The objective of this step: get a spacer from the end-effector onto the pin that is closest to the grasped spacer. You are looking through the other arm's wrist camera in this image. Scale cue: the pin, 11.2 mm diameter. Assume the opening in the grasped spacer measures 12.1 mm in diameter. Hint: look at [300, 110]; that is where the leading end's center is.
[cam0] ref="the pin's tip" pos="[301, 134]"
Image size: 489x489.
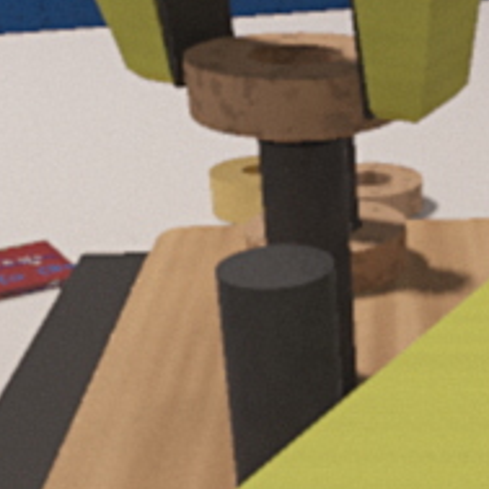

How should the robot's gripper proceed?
It's lined up and straight, so push it straight on.
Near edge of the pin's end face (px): [301, 147]
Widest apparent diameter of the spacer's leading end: 216 px
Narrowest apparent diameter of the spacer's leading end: 56 px
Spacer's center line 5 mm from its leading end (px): [297, 73]
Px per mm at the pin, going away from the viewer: 2.2
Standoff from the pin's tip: 3 mm
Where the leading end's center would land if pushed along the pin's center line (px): [301, 134]
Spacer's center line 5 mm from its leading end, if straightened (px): [297, 73]
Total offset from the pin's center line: 0 mm
